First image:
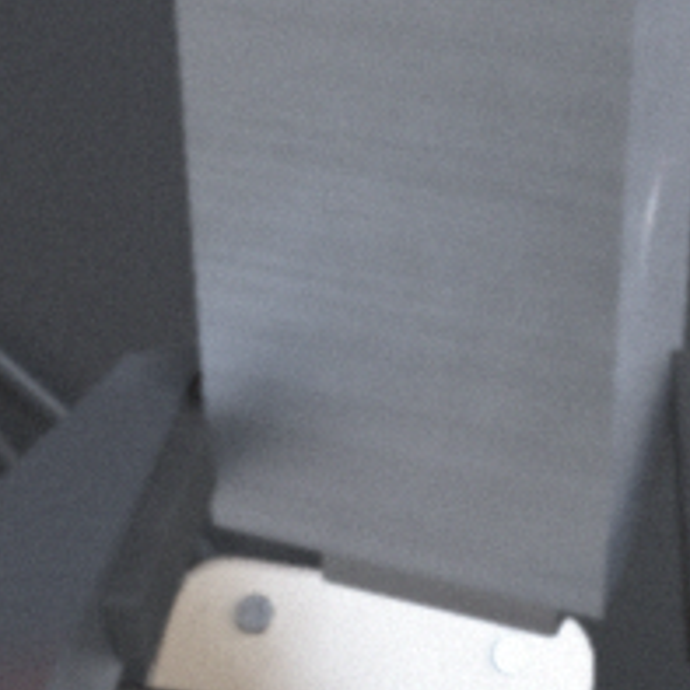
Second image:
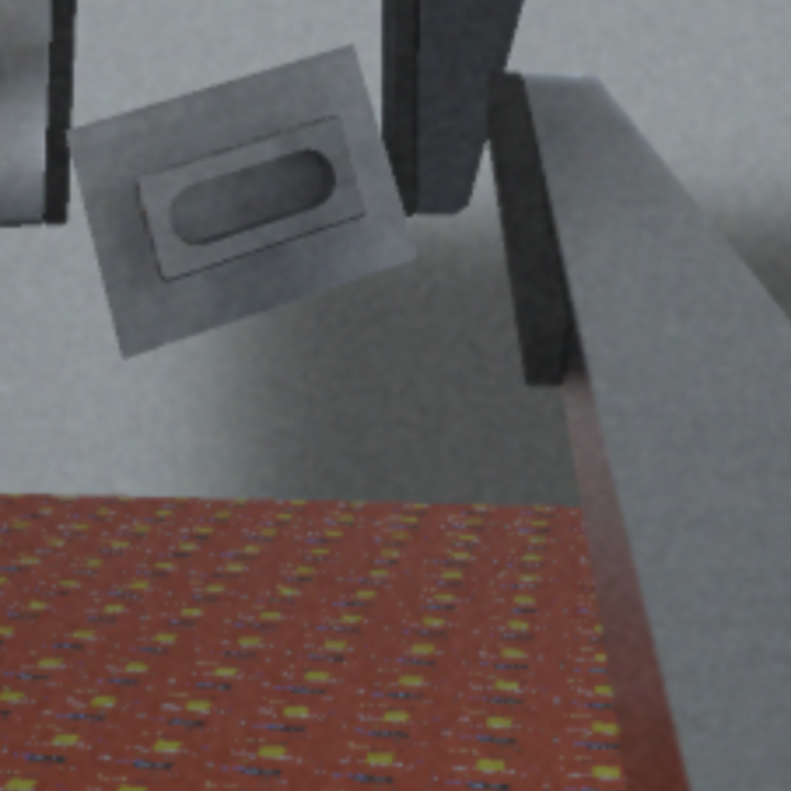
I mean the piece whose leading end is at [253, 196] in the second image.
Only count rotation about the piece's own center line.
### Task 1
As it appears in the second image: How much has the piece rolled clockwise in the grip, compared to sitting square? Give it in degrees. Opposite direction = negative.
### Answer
-16.1

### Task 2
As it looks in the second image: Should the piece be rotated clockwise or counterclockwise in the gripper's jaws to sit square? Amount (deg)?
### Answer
Clockwise, 16.1°

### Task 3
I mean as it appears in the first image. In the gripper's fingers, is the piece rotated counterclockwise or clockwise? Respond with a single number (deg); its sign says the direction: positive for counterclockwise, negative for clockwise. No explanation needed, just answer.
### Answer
-16.1
